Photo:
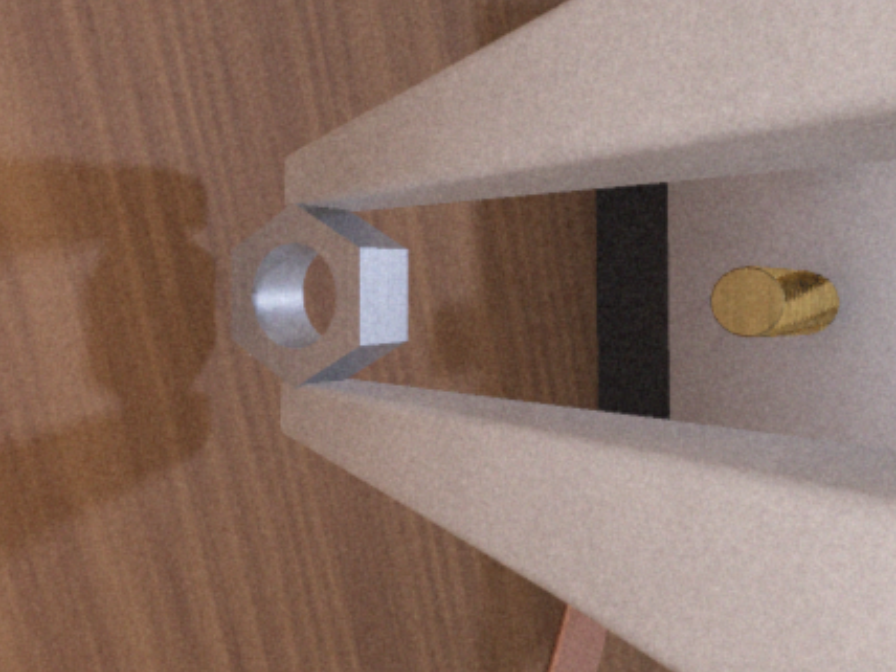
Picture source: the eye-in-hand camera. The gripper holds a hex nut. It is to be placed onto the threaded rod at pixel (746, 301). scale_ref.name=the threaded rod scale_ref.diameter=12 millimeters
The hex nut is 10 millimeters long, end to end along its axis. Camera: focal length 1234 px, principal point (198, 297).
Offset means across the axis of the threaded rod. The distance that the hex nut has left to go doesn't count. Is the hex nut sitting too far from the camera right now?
Yes

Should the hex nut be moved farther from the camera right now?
No

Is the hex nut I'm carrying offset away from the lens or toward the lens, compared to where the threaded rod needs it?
It's offset away from the lens.
